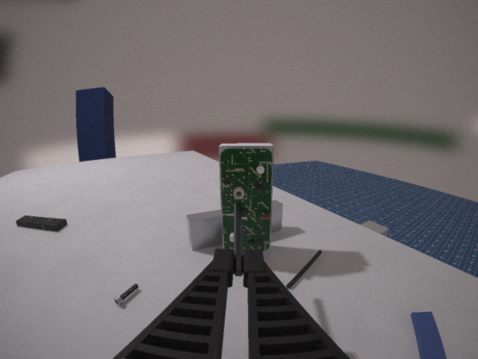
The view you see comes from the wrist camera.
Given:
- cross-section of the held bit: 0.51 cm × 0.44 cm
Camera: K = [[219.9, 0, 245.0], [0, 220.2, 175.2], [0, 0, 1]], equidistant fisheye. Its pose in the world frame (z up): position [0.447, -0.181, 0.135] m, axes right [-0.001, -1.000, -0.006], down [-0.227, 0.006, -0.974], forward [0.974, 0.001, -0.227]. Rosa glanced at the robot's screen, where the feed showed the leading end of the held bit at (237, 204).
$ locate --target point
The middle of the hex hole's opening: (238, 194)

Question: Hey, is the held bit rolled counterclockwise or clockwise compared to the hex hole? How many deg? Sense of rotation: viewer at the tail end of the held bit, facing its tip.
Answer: Hard to tell from this view: probably between 38.0 deg clockwise and 4.0 deg counterclockwise. A closer look or another angle would help.

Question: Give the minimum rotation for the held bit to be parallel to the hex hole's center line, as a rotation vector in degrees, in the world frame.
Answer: [0, 7, -2]

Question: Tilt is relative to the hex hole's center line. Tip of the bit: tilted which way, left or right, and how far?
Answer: 2.7° to the left

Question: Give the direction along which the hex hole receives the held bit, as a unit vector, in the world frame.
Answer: [1.00, 0.00, 0.00]

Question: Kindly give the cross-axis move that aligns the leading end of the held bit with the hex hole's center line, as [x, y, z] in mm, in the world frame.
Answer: [0.0, 0.1, -1.2]

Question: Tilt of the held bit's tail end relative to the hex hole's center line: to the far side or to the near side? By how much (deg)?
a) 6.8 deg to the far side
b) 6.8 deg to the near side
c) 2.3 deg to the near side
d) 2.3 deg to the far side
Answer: a

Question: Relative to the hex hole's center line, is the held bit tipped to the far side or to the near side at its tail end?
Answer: far side

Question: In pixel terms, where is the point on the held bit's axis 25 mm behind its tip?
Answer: (238, 223)

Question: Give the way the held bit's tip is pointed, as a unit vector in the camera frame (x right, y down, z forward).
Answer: [-0.04, -0.34, 0.94]

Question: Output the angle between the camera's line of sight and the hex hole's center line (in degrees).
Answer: 18.0

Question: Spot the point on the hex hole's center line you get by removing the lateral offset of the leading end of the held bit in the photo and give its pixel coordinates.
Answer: (237, 206)

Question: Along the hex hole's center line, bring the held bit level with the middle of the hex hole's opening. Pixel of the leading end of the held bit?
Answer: (238, 192)
